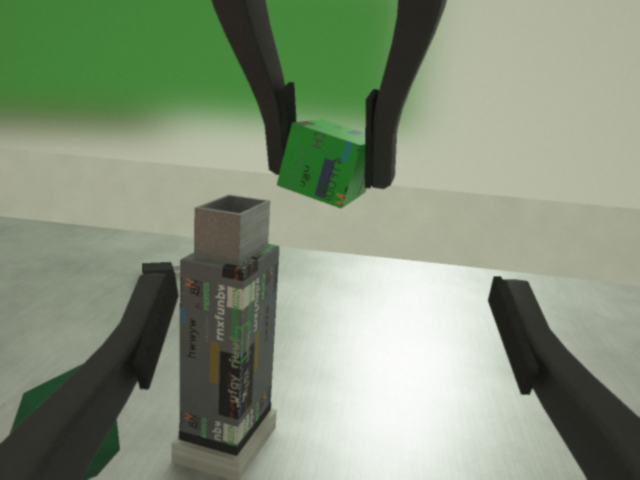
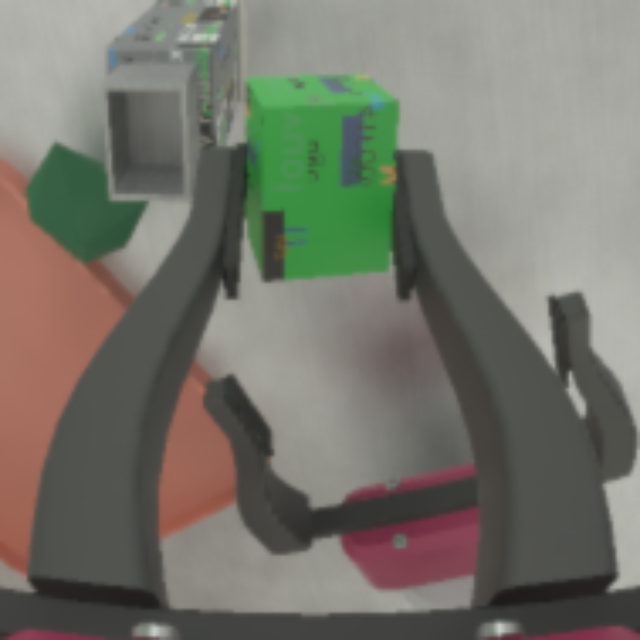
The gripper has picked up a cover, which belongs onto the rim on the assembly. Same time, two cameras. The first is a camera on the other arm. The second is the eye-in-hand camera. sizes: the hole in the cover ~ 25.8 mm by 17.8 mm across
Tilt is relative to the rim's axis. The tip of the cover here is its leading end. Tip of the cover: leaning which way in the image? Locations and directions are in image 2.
Left
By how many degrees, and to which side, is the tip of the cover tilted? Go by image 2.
11° to the left
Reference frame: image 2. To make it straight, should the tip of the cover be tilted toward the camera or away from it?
The tip should be tilted 4° toward the camera.
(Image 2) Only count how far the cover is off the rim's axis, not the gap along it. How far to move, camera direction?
10.1 mm away from the camera.
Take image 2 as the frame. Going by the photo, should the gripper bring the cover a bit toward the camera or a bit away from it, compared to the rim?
A bit away from the camera, 10.1 mm.
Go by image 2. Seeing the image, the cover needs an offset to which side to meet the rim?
The left
